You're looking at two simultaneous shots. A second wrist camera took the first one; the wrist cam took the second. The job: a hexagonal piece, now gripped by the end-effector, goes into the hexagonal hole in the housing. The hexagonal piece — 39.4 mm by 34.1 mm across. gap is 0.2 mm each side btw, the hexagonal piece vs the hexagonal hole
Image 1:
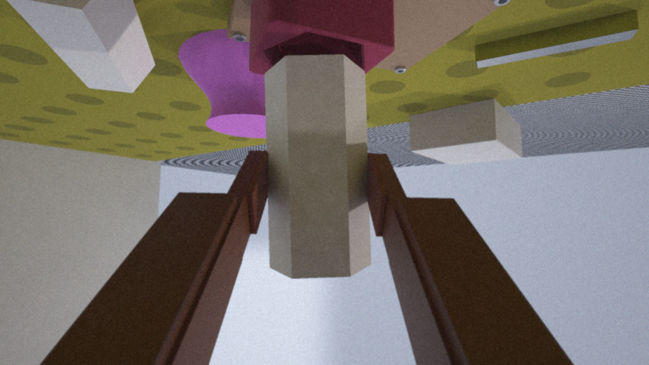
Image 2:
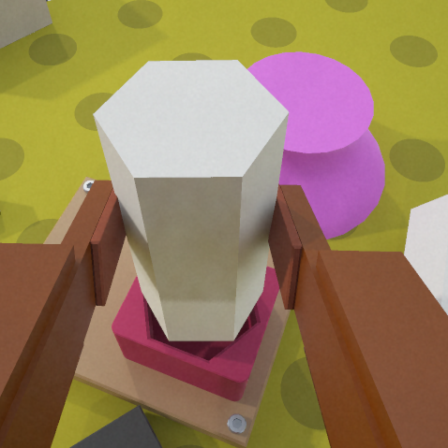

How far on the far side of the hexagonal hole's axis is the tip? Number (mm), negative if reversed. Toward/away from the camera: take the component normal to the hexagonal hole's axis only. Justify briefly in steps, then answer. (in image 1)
Image 1: tip at [315, 72], hexagonal hole at [316, 61]
Image 2: tip at [202, 291], hexagonal hole at [199, 300]
Let g be the gap along the axis, d the offset away from image 1's camera, and s the offset to the right in image 1
s ≈ -0.7 mm
In image 1 it looks 4.1 mm out along the axis: 0.9 g + 0.44 d = 4.1
In image 2 it looks 2.9 mm out along the axis: 0.38 g + 0.92 d + 0.02 s = 2.9
Solving: g = 3.8 mm, d = 1.6 mm
=> +1.6

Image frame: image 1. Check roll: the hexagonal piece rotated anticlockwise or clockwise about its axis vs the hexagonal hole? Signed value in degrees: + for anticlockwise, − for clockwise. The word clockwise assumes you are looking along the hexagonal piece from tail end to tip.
+21

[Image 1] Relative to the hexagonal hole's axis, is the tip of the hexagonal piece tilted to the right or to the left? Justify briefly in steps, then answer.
Tip at [315, 72]
50 mm back along its center line: [318, 200]
If it were straight, that would be at [313, 200]
The difference has a component of 4.9 px to the right
At about 2.61 px/mm, that's 4.9 / 2.61 = 1.9 mm
Its tail end leans asin(1.9 / 50) = 2° that way, so its tip points to the left
=> Left

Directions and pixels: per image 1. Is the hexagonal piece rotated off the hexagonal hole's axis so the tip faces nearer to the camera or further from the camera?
Nearer
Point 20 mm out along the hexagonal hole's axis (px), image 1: [316, 111]
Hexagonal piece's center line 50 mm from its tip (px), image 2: [195, 193]
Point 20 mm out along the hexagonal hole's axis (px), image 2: [199, 274]
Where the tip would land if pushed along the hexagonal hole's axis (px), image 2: [202, 295]
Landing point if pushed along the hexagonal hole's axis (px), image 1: [315, 63]
